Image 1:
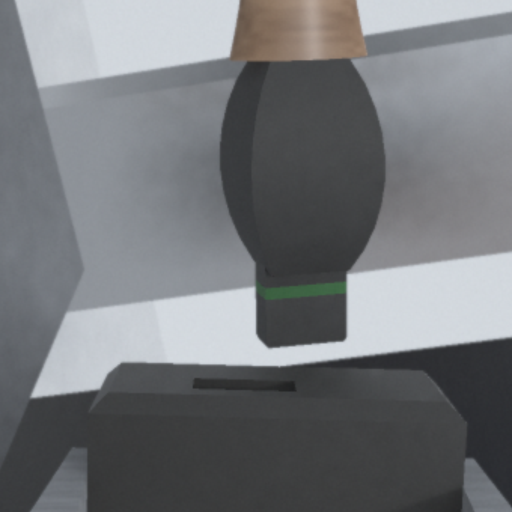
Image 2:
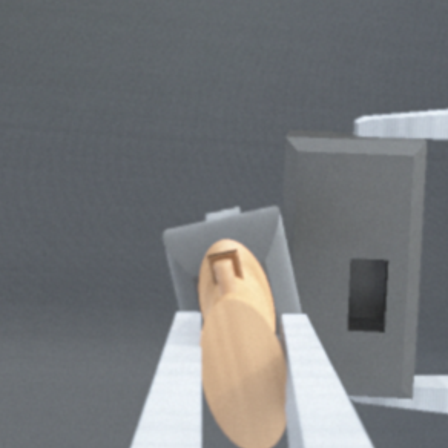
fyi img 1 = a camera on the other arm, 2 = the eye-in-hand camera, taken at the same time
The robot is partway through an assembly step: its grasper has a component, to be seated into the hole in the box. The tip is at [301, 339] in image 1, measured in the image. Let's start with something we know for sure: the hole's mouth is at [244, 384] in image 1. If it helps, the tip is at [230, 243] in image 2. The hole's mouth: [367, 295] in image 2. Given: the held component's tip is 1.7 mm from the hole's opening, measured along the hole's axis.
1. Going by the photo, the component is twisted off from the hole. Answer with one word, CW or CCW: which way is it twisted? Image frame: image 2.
CCW

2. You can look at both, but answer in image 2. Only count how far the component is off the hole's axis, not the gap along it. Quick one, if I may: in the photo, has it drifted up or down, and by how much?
Up, 8.4 mm

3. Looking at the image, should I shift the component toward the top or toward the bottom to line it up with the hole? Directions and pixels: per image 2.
Shift it toward the bottom of the image.

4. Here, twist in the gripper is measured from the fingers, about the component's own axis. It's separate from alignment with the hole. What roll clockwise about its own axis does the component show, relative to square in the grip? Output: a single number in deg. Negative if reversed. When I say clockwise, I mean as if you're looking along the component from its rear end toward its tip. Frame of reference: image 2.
-14

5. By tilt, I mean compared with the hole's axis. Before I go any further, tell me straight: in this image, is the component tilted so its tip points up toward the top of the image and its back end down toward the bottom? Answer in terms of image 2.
Yes

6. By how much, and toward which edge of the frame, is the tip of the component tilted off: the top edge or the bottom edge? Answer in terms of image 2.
3° toward the top edge

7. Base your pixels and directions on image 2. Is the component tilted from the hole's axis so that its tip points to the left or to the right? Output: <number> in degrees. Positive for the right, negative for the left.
-7

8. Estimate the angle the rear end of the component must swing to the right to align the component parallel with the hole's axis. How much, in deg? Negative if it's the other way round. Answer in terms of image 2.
-7
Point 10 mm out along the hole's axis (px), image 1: [247, 299]
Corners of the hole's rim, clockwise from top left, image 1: [194, 378], [294, 381], [296, 391], [192, 388]
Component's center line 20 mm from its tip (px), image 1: [299, 191]
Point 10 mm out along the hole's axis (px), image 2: [368, 309]
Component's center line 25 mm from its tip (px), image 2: [234, 282]
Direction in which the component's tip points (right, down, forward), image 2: [-0.03, -0.21, 0.98]
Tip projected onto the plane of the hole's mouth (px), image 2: [231, 241]
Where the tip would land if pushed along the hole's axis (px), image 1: [300, 352]

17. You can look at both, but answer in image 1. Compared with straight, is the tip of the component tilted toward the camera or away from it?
The tip is tilted 7° away from the camera.

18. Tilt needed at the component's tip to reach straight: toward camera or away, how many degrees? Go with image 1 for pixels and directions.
Toward, 7°
